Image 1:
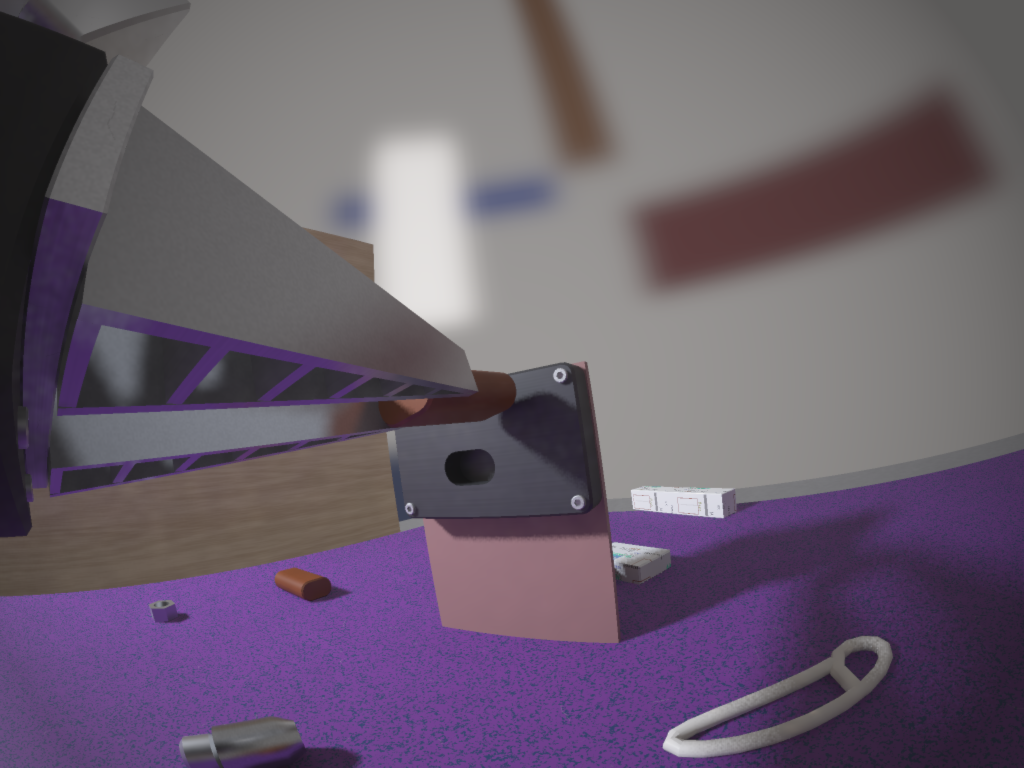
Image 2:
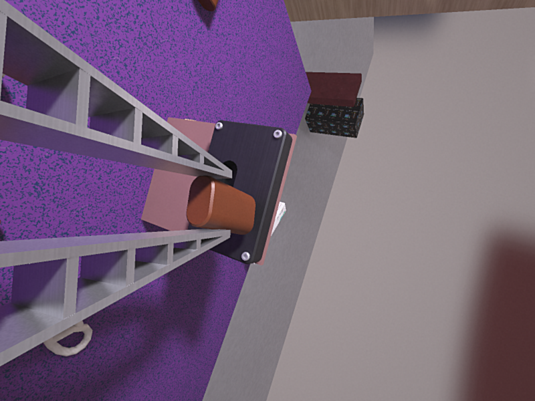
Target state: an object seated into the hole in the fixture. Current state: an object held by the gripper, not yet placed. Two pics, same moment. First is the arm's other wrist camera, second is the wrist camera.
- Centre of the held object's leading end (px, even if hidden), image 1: [490, 397]
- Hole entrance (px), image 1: [468, 467]
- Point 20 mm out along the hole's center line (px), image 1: [442, 473]
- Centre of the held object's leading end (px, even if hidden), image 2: [244, 214]
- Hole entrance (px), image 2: [226, 178]
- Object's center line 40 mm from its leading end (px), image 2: [209, 203]
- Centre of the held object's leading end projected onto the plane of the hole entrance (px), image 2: [251, 215]
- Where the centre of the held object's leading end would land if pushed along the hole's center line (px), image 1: [501, 397]

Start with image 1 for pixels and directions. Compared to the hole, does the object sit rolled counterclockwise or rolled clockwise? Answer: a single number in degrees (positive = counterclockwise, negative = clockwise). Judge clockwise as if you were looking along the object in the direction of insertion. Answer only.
+13

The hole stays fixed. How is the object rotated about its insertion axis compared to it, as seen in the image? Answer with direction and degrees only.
counterclockwise 13 degrees

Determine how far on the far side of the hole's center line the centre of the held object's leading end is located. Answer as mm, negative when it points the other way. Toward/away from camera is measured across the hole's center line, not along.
-20.6

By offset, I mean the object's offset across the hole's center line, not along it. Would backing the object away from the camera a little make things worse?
No

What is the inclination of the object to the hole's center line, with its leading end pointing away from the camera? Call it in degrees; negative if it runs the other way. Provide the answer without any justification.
-6

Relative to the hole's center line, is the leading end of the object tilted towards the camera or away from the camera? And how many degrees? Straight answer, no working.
Towards, 6°

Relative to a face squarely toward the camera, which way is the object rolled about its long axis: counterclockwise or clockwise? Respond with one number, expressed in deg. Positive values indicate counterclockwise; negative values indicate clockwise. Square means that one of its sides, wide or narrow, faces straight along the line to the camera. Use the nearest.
+22
